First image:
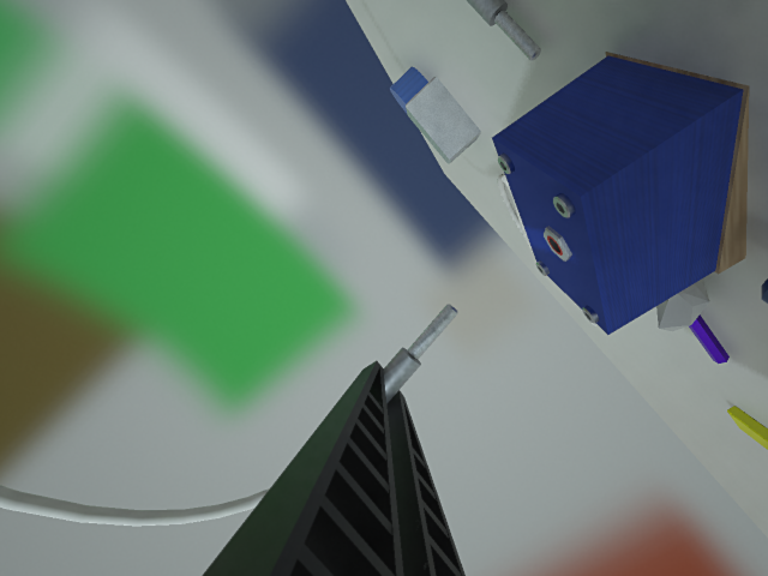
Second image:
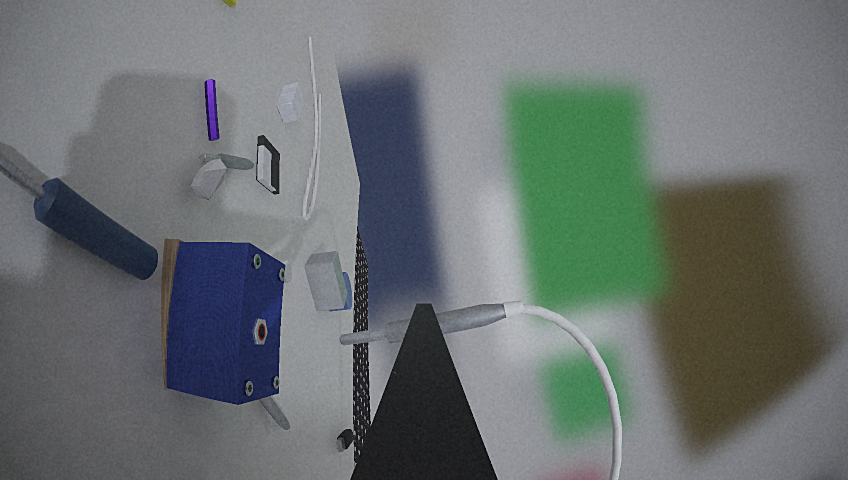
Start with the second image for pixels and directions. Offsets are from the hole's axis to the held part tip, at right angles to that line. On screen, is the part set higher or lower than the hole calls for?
lower
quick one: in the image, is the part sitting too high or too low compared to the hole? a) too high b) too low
b
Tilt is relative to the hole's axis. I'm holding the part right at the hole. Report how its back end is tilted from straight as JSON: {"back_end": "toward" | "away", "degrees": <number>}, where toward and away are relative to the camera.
{"back_end": "toward", "degrees": 12}
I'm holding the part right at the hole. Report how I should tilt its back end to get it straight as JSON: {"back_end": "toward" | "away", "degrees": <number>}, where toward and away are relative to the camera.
{"back_end": "away", "degrees": 12}
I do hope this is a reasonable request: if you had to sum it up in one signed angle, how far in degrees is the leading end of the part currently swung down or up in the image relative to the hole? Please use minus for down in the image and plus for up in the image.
-10°
